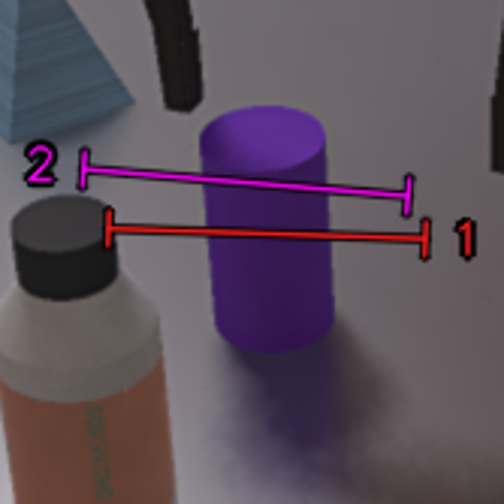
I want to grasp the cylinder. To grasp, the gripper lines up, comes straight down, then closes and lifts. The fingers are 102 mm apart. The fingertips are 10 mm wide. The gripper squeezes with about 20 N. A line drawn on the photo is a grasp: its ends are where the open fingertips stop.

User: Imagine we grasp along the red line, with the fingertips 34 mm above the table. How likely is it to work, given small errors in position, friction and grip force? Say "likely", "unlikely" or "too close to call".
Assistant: likely
